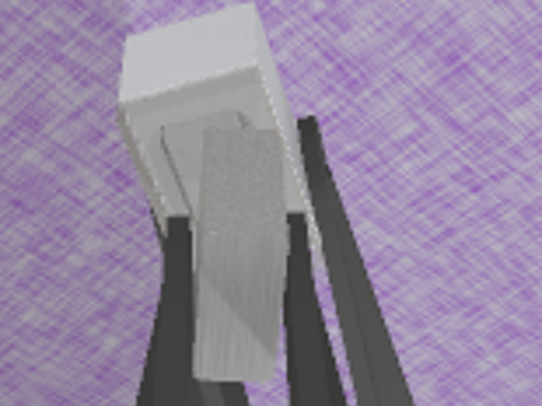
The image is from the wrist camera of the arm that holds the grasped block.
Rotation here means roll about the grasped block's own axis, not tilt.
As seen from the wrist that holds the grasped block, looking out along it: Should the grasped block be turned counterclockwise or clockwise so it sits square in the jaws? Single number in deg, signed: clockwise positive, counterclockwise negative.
-5
